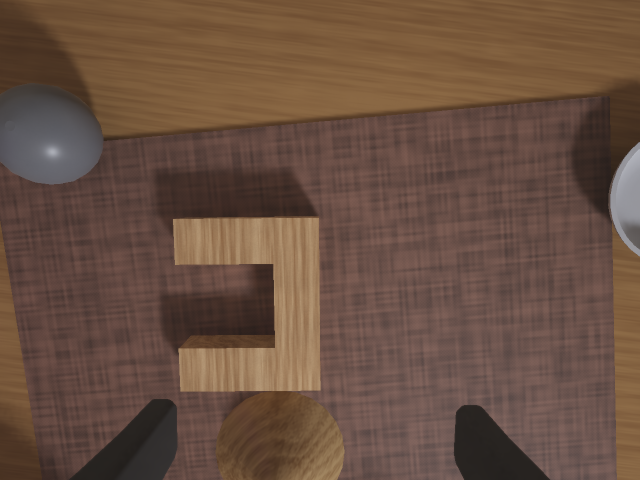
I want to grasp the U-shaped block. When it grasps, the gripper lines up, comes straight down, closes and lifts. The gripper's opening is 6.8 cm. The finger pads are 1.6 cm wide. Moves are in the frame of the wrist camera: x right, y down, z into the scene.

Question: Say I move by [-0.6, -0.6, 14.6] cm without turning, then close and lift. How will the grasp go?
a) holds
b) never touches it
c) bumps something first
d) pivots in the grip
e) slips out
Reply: a

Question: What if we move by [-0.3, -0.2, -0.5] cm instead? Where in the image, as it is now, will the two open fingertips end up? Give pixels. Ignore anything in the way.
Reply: [154, 428] and [447, 434]

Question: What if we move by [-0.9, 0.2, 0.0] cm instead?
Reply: [138, 437] and [416, 443]
